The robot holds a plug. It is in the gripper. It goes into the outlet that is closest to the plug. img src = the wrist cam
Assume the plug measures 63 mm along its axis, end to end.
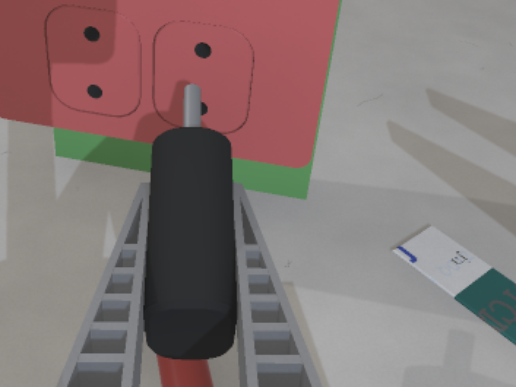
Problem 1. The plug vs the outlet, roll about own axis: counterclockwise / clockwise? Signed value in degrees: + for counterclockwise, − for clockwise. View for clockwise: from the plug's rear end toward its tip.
0
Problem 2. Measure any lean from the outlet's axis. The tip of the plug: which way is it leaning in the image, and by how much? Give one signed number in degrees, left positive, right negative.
17°
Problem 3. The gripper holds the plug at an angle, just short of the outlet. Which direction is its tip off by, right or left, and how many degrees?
Left, 17 degrees
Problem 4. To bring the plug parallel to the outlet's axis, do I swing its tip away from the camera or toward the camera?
Away
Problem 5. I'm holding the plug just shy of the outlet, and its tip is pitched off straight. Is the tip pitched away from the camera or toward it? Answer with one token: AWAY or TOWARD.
TOWARD
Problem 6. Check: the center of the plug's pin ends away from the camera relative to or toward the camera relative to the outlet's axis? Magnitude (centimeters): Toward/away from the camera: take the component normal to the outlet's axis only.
0.51 cm away
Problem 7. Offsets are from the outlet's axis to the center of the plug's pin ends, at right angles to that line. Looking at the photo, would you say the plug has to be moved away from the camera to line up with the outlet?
No
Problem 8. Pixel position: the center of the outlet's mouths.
[201, 80]
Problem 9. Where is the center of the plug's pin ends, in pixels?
[192, 110]
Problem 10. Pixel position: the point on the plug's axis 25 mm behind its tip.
[191, 187]
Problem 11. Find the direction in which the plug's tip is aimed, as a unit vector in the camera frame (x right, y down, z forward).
[0.00, -0.79, 0.62]
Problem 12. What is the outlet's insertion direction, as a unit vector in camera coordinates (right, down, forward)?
[0.22, -0.55, 0.80]
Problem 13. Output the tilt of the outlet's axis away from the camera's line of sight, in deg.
33
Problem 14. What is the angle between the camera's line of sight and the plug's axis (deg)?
51
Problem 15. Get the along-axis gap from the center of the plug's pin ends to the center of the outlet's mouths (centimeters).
0.82
